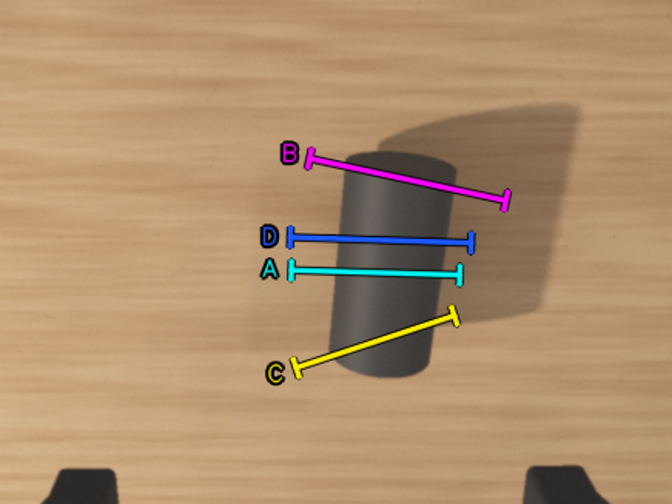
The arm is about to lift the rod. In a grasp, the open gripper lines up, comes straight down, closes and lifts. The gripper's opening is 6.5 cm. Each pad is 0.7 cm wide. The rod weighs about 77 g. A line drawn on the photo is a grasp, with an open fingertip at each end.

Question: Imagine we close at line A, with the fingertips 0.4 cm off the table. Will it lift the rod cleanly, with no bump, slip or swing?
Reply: Yes
